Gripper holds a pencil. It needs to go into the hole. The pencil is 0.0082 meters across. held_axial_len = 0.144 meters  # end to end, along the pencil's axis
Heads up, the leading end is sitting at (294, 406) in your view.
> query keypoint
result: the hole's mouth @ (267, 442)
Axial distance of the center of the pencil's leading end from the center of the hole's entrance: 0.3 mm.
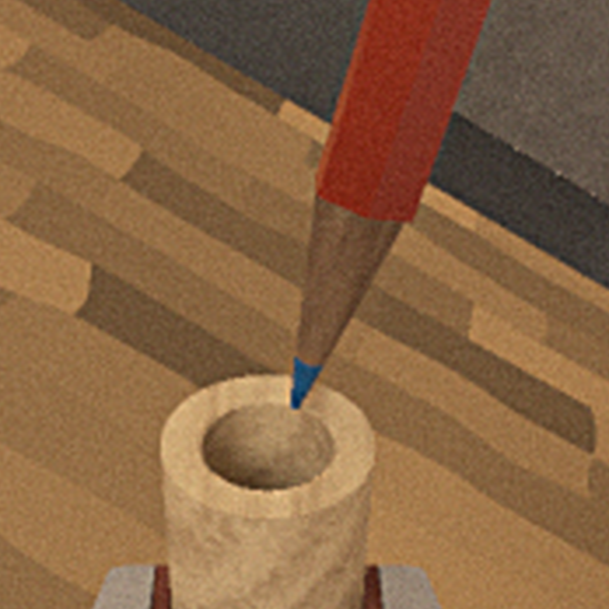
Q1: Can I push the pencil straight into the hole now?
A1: No. Swing the pencil's back end 15 deg left and 13 deg closer to the camera, pivoting on its leading end. Shift the pencil 2.0 mm left and 3.9 mm closer to the camera. Then slide it straight in.
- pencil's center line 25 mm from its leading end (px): (397, 95)
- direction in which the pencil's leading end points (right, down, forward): [-0.27, 0.85, 0.46]
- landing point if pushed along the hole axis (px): (294, 409)
